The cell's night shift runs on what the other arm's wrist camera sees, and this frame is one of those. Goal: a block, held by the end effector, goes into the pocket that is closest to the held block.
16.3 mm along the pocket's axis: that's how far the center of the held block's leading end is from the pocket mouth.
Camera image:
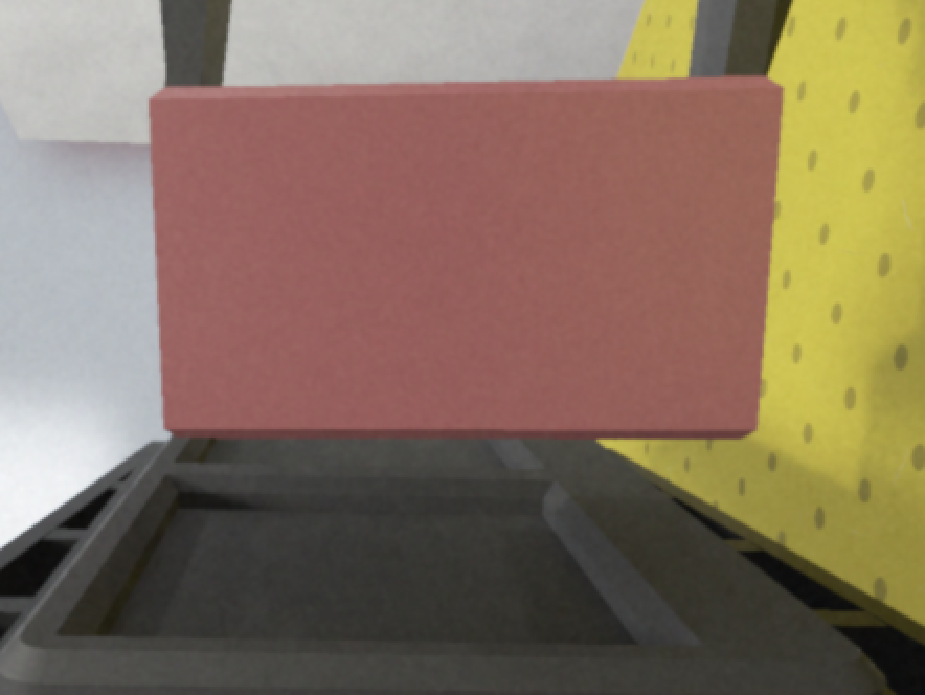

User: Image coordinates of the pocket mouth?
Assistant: (367, 538)
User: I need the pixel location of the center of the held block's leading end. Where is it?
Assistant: (439, 391)
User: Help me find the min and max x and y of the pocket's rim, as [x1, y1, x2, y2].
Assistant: [85, 477, 671, 635]
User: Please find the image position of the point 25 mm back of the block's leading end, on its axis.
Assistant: (442, 145)
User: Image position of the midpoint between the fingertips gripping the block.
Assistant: (438, 218)
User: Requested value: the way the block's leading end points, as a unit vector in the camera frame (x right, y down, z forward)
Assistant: [0.01, 0.98, 0.19]
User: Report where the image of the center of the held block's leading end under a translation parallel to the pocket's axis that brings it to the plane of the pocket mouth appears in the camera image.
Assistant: (434, 538)
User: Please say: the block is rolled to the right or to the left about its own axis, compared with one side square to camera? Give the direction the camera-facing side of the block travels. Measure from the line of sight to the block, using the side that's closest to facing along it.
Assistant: right
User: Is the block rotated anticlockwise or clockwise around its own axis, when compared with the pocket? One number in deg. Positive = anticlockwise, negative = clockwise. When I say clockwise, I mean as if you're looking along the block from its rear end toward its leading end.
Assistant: -3
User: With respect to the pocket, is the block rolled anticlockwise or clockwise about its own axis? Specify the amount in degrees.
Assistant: clockwise, 3 deg
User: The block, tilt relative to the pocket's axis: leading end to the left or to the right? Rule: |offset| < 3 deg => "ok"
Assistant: ok
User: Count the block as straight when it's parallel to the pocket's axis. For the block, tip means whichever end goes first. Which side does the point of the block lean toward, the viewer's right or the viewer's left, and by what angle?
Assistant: The viewer's right, 2°
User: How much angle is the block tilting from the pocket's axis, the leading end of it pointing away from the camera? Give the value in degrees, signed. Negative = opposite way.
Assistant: 0
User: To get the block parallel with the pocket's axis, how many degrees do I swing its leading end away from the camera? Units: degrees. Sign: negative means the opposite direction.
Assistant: 0
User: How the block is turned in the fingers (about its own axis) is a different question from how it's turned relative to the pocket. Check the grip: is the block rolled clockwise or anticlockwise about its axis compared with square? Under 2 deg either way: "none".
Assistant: none
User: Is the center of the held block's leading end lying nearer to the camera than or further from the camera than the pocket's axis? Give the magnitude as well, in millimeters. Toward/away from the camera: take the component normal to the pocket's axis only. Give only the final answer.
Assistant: further, 0.8 mm
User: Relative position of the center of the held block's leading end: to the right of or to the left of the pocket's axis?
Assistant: right
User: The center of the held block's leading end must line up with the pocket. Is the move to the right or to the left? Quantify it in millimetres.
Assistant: left, 7.2 mm
